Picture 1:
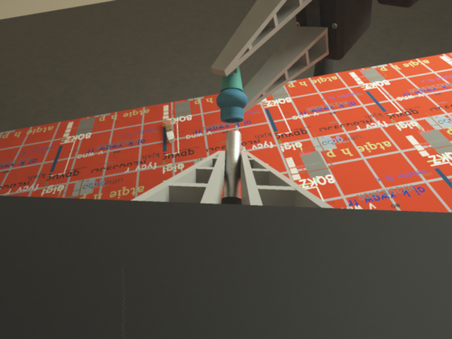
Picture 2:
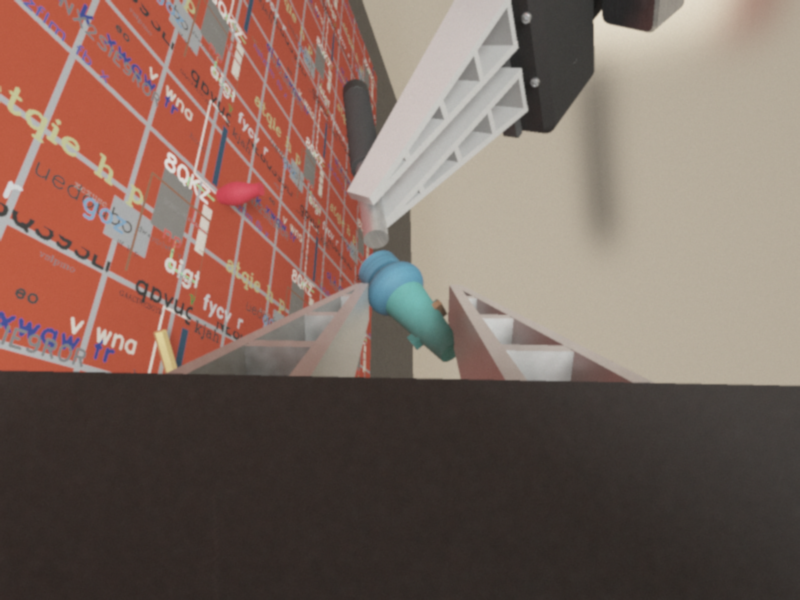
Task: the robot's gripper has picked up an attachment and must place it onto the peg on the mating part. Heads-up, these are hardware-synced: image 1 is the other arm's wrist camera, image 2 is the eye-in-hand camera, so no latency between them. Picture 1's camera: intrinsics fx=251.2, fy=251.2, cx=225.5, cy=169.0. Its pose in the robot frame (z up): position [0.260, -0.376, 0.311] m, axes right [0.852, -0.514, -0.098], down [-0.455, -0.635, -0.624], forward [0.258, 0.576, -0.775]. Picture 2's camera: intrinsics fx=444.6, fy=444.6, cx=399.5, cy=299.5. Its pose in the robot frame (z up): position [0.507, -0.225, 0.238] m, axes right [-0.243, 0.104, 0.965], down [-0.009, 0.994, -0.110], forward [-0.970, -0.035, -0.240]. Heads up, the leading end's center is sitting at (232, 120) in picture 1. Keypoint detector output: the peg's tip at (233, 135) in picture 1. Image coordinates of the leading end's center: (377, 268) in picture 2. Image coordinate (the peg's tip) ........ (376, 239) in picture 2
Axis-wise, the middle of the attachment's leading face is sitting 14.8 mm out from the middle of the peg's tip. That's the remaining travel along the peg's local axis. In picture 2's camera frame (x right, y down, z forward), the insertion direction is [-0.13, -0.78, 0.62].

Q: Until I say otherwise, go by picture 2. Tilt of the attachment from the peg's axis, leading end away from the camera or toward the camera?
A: away
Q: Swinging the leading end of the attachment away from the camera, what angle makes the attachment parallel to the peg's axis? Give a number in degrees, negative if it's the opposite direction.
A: -5
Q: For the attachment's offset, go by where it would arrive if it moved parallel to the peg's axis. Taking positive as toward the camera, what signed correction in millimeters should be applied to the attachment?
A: +2.2 mm
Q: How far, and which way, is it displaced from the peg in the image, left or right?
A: 1.2 mm left
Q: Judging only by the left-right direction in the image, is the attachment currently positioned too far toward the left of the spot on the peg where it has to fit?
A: Yes
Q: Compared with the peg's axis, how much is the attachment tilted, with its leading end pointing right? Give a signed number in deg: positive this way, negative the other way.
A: -24
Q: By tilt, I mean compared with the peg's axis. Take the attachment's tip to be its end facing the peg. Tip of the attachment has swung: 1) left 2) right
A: 1
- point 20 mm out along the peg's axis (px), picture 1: (234, 113)
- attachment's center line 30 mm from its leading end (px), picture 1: (231, 81)
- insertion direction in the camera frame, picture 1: [-0.04, 0.88, -0.46]
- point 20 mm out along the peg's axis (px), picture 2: (380, 273)
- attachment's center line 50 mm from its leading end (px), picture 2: (448, 348)
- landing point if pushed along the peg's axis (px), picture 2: (373, 243)
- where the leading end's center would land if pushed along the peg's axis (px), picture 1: (231, 136)
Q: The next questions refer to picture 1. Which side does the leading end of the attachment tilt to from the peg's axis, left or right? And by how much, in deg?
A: right, 3°
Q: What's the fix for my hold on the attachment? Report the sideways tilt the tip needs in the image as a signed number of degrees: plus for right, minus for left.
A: -3°
